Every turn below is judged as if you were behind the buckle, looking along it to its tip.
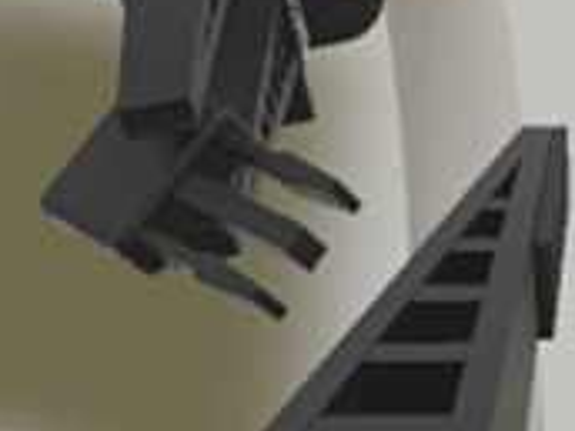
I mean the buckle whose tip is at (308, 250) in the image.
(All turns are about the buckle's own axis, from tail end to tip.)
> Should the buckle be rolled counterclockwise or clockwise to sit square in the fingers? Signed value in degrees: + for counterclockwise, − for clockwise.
28
